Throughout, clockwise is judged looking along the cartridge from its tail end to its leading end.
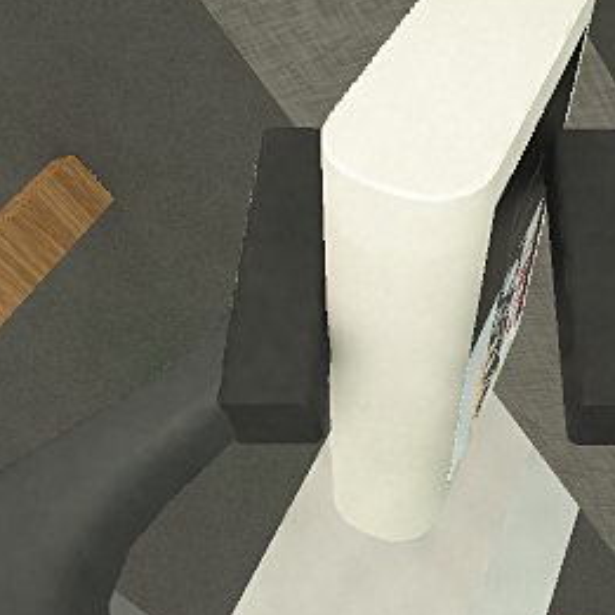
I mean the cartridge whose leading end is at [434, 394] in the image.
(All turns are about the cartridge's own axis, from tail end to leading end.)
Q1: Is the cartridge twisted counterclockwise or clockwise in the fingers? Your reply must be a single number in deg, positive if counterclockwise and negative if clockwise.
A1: -22
